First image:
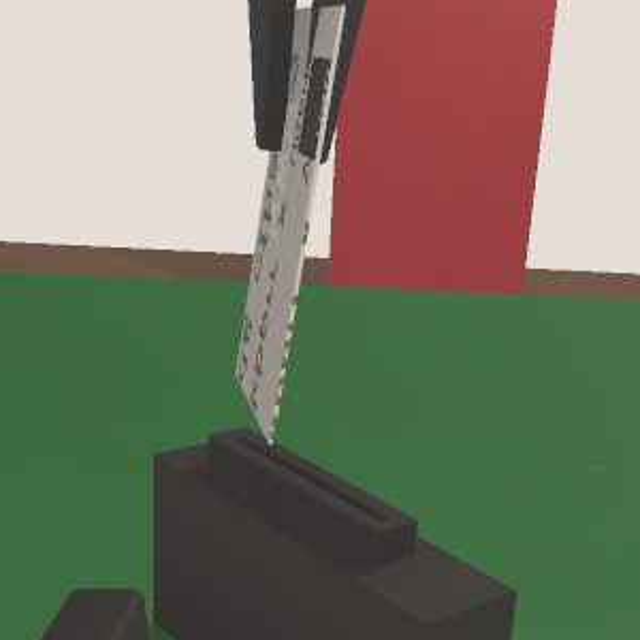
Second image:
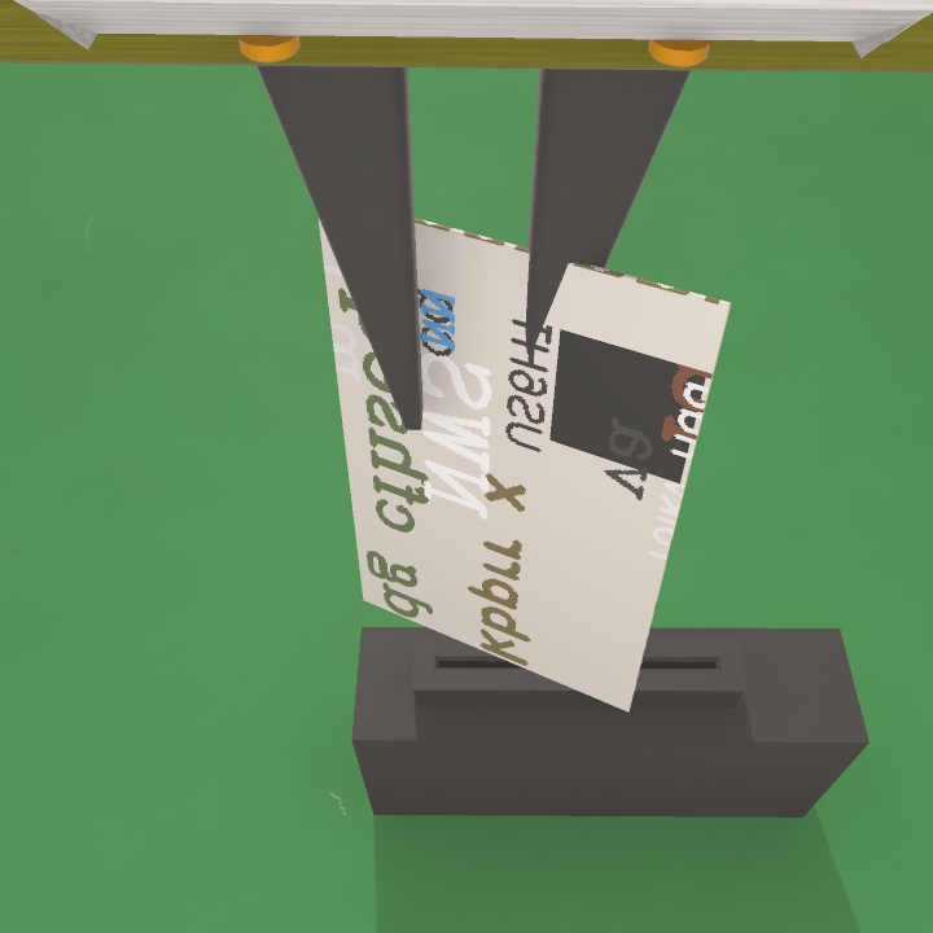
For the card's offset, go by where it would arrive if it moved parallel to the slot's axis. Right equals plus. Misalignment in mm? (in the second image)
-16.6 mm
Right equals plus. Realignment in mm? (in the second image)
16.6 mm
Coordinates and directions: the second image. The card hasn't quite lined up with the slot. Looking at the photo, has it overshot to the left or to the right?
It has overshot to the left.
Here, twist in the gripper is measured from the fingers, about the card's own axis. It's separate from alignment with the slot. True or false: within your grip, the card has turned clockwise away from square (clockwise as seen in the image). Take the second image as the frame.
True
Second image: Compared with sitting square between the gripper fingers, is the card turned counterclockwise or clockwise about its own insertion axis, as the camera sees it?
Clockwise
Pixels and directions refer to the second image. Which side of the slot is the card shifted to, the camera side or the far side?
The camera side, 5.3 mm.
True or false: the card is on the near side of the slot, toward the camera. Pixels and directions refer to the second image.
True
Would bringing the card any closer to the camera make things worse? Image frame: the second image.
Yes
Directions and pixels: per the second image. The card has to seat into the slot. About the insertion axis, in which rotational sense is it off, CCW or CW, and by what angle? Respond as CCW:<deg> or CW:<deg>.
CW:26
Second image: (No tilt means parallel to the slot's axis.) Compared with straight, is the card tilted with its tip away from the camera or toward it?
It's tilted with its tip toward the camera.
